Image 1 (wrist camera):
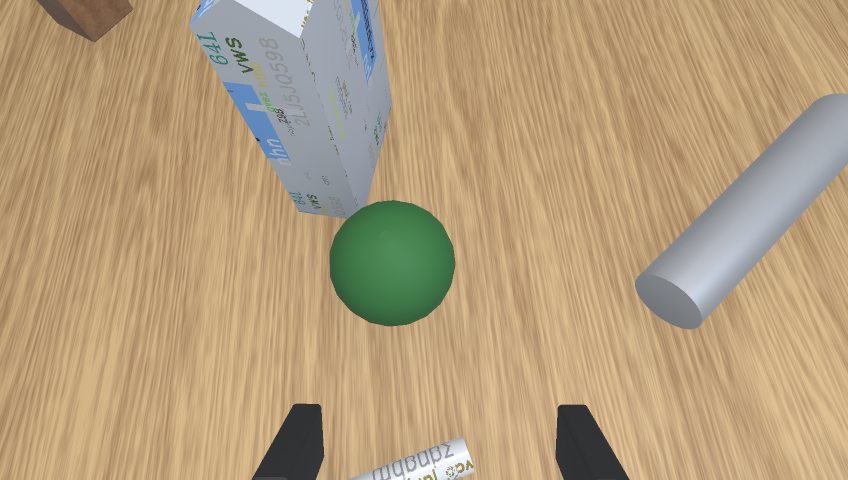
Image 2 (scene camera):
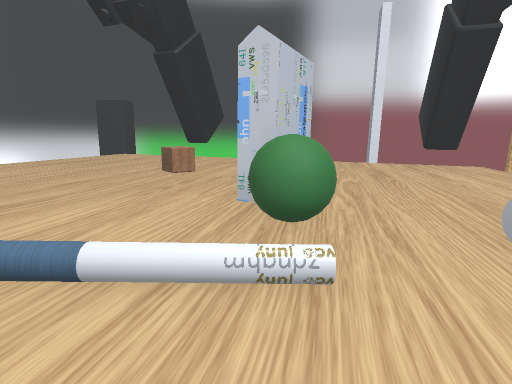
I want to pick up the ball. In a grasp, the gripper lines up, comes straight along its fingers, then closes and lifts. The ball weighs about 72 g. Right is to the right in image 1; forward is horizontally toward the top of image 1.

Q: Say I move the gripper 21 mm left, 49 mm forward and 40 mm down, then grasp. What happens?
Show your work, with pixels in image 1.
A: Open fingertips: (308, 324) and (481, 324)
Their height above the table: 22 mm
Way in: clear.
The fingers overlap it by 14 mm from their tips.
They only catch its edge, so the first finger pushes it aside.
Answer: A finger catches its edge, and pushes it aside.
